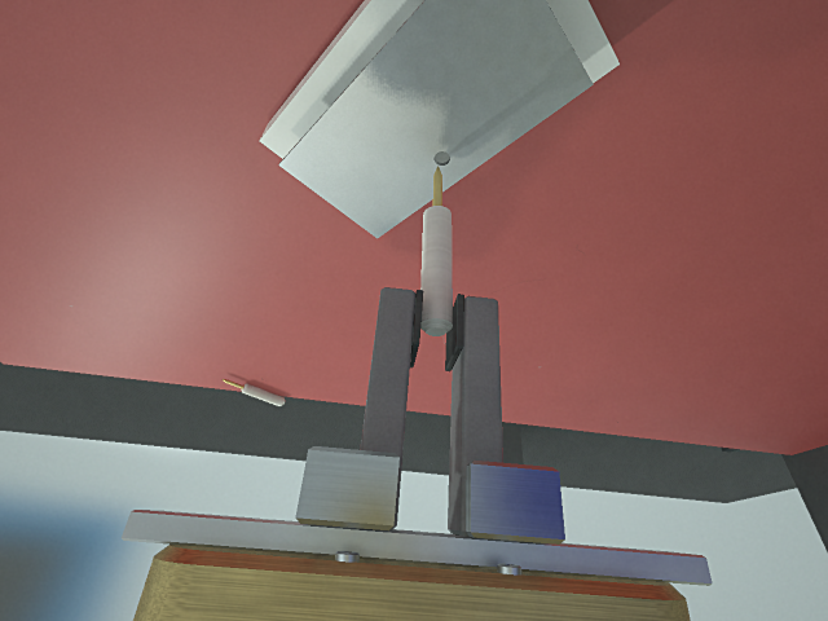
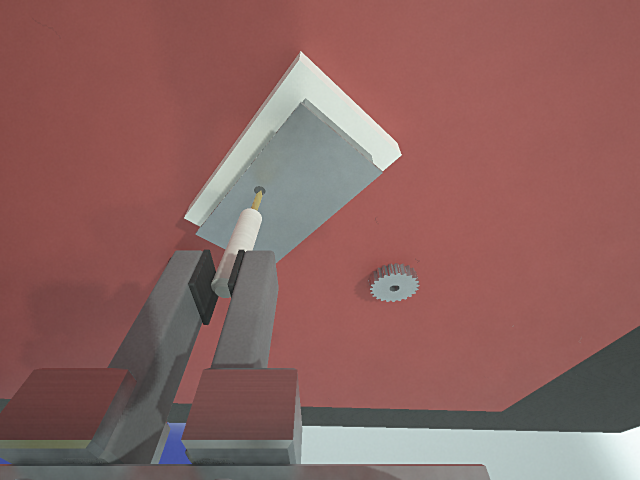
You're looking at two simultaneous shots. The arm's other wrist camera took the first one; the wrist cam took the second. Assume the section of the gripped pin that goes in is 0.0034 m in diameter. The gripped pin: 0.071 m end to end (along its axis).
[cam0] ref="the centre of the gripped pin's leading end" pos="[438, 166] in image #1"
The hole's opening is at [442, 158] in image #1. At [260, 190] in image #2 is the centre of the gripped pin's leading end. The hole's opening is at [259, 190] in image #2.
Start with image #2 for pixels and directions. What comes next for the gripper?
Swing the gripped pin's rear end 4° right and 6° farther from the camera, pivoting on its leading end. Move the gripped pin 2.2 mm farther from the camera. Then push it straight in.
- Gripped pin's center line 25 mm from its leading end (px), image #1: [437, 215]
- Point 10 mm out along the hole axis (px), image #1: [441, 174]
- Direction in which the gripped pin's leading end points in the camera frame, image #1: [0.04, -0.88, 0.48]
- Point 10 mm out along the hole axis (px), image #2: [256, 202]
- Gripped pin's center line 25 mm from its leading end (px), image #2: [251, 217]
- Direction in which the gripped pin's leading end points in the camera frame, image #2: [0.03, -0.62, 0.78]
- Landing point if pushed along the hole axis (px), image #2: [261, 188]
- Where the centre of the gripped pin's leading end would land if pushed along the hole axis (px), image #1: [438, 162]

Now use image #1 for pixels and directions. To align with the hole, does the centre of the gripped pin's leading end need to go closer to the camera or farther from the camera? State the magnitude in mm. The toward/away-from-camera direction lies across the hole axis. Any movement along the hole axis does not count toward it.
1.7 mm closer

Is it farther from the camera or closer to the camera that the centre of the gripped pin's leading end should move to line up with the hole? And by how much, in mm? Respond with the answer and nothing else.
1.7 mm closer
